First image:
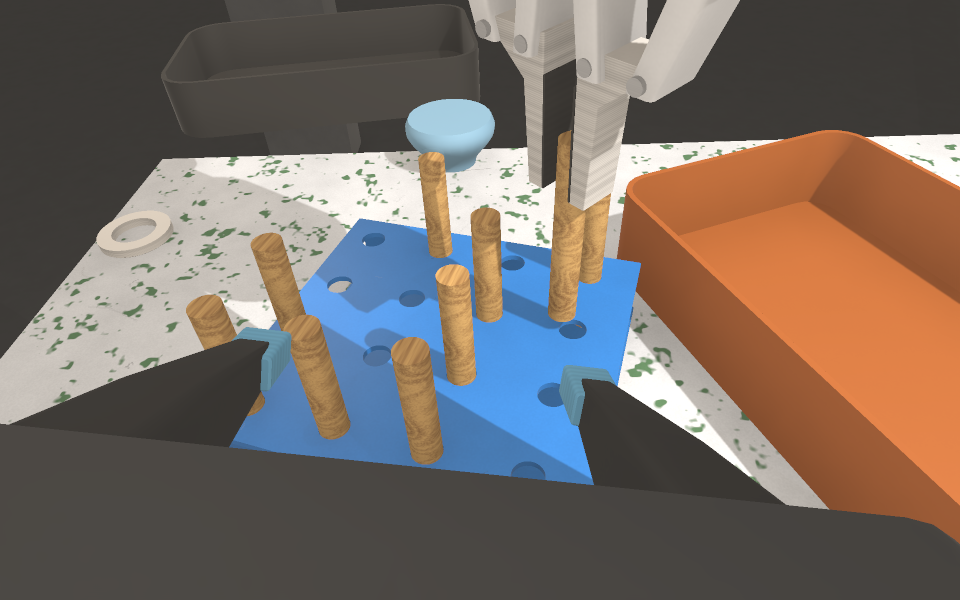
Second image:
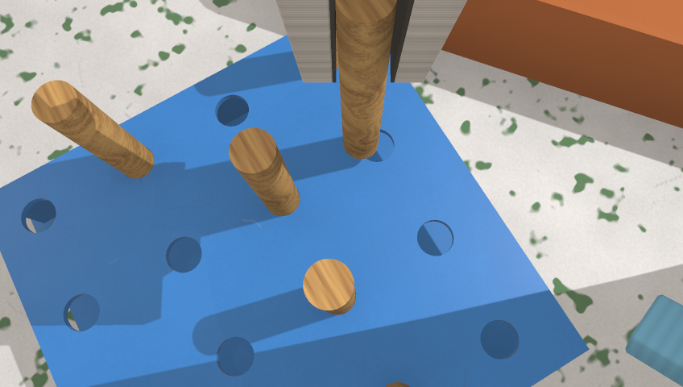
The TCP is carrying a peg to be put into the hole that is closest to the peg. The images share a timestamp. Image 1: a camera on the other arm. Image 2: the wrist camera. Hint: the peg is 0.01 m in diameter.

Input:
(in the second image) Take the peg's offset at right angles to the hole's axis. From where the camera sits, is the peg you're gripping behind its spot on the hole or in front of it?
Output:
In front
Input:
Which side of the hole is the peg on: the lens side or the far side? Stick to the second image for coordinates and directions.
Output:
the lens side
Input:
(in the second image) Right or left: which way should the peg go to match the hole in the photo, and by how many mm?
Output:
Right, 5 mm
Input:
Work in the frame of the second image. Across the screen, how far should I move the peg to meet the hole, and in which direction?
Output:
5 mm to the right
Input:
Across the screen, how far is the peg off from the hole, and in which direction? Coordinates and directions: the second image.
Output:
5 mm to the left
